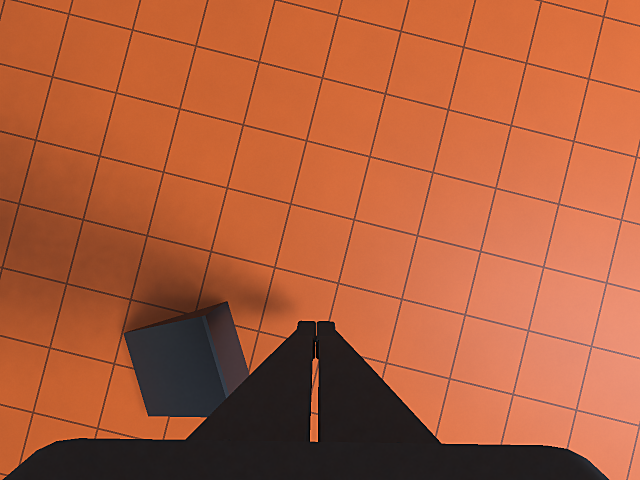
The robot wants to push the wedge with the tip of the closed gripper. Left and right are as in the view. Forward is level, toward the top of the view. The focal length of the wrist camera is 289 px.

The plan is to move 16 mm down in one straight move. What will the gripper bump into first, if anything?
Nothing
